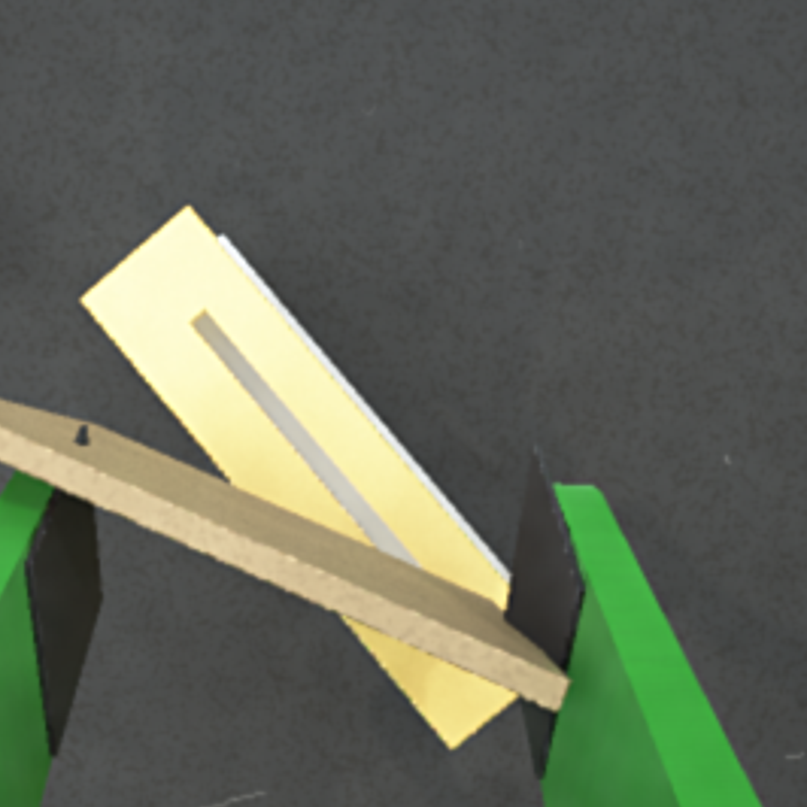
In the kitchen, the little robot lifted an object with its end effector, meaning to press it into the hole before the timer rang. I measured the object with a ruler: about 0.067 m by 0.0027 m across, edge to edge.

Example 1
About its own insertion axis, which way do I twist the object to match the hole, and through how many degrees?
Clockwise, through 26 degrees.
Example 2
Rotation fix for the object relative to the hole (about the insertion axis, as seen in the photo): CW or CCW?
CW
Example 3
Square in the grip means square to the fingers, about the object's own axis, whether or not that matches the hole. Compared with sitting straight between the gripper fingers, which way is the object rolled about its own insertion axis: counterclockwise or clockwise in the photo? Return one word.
clockwise
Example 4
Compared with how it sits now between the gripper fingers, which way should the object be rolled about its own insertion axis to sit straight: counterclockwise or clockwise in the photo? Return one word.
counterclockwise
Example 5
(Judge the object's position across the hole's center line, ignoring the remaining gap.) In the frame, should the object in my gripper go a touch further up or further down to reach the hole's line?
up
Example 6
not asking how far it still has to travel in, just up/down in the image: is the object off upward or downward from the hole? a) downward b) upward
a
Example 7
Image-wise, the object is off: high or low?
Low
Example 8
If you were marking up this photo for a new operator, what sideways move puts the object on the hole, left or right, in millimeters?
Right, 7 mm
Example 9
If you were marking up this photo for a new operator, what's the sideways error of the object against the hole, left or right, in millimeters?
Left, 7 mm
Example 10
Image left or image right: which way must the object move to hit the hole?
Image right
